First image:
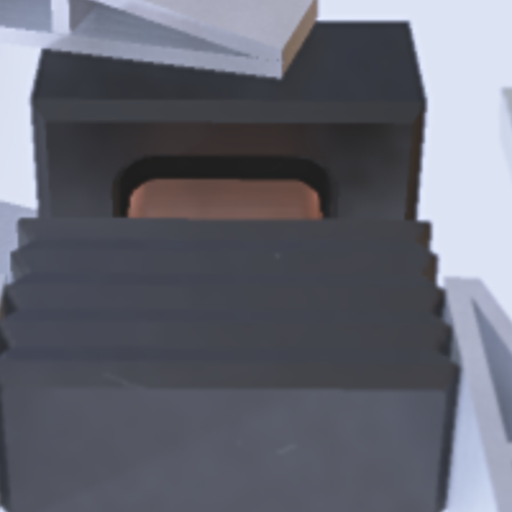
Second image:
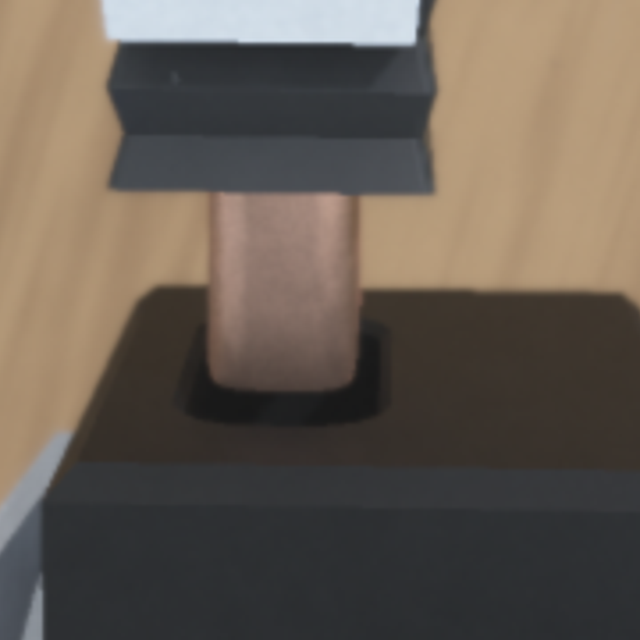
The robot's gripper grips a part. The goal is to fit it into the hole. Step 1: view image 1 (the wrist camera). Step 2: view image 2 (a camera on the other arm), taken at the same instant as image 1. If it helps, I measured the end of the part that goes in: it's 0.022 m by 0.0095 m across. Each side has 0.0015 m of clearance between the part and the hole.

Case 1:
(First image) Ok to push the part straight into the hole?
Yes. It's lined up and straight, so push it straight in.
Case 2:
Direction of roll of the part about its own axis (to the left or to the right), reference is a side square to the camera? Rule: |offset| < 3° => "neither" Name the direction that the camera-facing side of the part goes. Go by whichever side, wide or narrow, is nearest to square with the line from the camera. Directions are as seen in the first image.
neither
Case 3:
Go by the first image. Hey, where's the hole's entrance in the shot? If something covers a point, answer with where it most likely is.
(225, 205)
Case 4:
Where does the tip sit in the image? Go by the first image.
(225, 212)
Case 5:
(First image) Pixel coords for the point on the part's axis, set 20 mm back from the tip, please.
(224, 317)
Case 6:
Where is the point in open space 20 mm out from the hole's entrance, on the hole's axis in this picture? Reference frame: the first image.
(224, 309)
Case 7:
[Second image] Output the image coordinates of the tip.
(288, 344)
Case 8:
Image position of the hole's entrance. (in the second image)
(288, 364)
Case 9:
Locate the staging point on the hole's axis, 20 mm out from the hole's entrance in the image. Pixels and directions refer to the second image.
(290, 75)
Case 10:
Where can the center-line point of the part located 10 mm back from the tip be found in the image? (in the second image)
(289, 201)
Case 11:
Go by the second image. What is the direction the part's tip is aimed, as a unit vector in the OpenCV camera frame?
[-0.01, 0.98, 0.18]
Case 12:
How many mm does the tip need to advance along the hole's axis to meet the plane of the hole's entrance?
1 mm
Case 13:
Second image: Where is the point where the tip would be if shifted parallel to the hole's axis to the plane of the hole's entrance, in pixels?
(288, 364)
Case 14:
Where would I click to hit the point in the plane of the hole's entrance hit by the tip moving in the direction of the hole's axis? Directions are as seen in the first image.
(225, 205)
